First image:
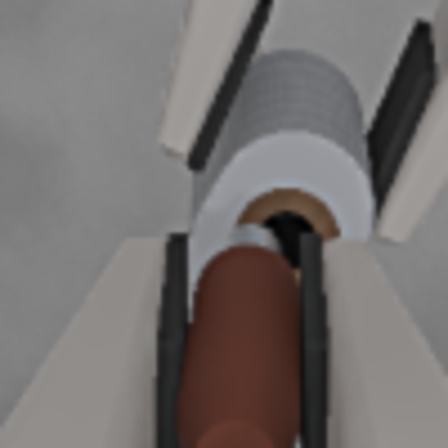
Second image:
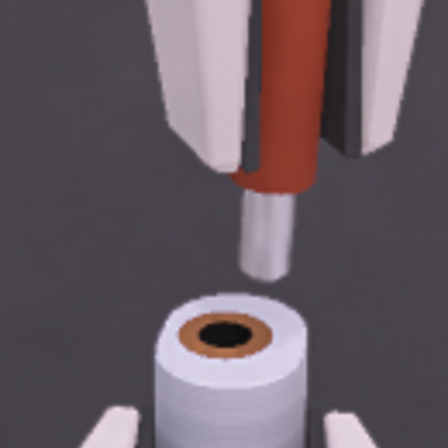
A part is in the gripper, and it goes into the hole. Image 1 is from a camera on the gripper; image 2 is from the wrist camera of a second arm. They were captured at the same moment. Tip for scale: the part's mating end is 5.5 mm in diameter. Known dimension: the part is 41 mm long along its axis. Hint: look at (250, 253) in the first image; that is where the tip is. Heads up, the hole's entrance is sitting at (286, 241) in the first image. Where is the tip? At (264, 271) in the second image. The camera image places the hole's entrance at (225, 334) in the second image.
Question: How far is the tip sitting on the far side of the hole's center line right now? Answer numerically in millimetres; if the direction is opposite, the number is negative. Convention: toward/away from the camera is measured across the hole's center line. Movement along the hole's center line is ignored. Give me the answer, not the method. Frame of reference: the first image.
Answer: -2.5

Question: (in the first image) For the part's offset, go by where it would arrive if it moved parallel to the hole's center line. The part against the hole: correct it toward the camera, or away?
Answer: away
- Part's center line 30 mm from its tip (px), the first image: (240, 397)

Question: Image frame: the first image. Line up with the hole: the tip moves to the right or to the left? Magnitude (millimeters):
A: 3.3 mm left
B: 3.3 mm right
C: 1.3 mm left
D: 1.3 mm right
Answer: B

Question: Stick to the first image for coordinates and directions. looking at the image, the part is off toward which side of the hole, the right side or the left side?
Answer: the left side
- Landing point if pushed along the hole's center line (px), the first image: (251, 215)

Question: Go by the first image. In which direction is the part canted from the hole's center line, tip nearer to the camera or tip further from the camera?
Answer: Further

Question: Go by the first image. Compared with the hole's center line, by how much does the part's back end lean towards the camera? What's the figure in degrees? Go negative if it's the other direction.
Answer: 6.3
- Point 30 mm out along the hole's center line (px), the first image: (291, 419)
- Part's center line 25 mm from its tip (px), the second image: (282, 46)
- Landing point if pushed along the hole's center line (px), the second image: (263, 340)
